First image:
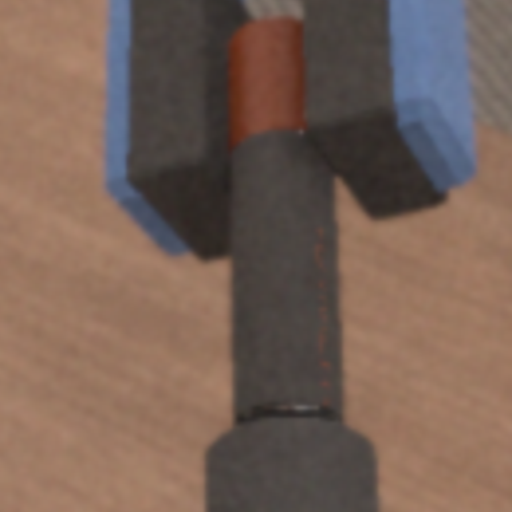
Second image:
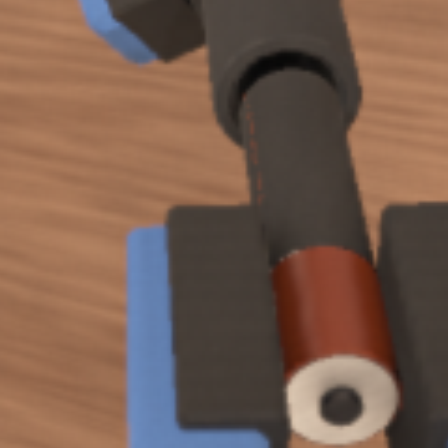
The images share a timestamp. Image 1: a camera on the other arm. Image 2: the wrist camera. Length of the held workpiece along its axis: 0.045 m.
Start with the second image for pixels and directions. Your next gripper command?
It's lined up and straight, so guide it straight in.
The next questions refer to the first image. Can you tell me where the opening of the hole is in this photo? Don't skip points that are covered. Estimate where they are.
(290,452)
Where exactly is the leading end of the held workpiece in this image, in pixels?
(288,429)
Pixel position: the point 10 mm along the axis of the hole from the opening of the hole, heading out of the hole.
(287,357)
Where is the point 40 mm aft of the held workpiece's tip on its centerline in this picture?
(280,76)
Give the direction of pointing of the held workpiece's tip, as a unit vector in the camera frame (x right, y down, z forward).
[-0.03, 0.90, -0.44]
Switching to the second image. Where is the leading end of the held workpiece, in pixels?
(289,110)
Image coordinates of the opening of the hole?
(287,99)
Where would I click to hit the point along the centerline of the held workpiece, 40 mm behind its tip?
(334,368)
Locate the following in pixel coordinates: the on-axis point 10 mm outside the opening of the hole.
(296,153)
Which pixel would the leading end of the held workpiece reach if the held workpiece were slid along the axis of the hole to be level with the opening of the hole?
(287,98)
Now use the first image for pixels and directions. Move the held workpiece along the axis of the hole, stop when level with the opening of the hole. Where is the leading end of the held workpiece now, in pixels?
(289,452)
